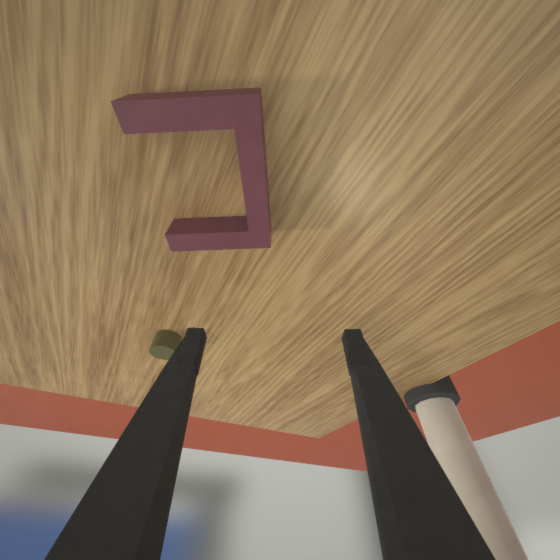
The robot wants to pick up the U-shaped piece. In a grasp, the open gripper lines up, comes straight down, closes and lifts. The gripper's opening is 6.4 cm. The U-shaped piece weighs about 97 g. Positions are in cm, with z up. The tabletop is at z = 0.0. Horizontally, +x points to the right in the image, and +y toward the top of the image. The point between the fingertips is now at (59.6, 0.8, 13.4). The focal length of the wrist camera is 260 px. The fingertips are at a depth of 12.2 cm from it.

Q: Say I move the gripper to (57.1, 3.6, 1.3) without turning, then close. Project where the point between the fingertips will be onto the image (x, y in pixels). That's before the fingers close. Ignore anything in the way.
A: (241, 173)

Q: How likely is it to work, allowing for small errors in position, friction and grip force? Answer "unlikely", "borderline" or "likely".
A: likely

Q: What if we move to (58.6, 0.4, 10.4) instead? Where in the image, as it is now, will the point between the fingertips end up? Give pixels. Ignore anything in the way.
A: (257, 292)

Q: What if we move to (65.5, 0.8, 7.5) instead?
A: (368, 255)
